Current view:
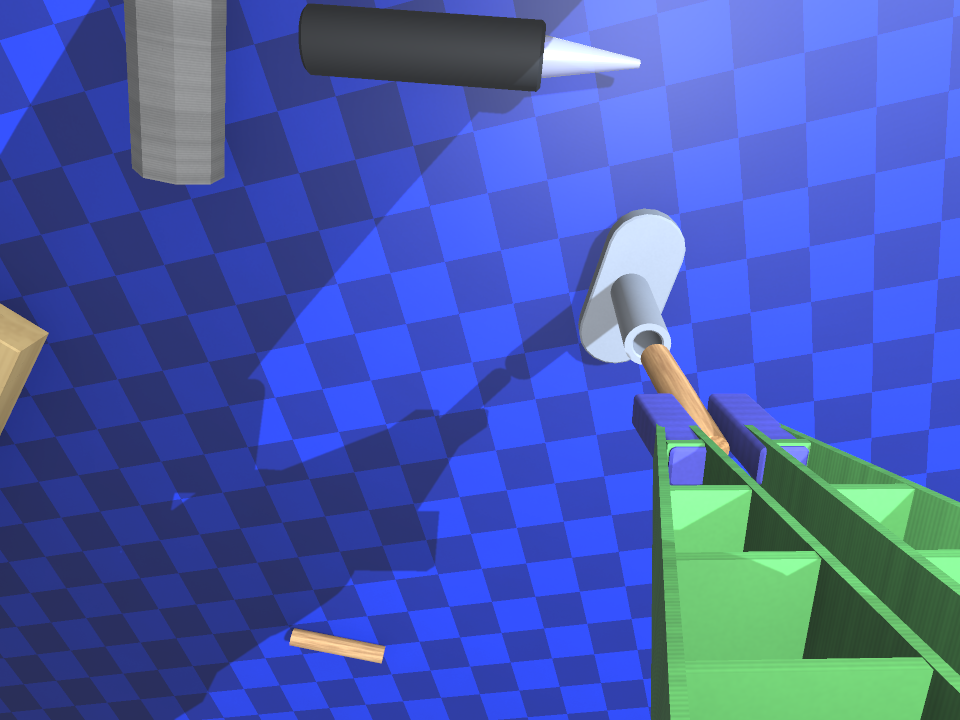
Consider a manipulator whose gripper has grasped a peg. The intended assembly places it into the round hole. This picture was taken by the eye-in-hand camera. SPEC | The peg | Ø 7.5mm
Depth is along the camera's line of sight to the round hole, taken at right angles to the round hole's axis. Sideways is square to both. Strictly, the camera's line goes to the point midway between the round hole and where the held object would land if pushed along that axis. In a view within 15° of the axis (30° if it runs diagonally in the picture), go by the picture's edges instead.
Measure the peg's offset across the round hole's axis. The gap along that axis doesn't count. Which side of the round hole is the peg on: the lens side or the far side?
the lens side
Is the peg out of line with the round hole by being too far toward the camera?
Yes
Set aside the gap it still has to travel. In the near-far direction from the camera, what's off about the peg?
It's too near the camera.
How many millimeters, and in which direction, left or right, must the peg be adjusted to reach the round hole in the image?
1 mm, left
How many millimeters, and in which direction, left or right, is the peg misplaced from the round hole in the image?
1 mm, right
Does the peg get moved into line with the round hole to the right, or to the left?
left
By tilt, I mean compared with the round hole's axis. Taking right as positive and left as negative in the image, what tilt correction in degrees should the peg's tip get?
5.7°
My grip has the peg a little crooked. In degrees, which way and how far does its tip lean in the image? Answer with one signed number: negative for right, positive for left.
5.7°
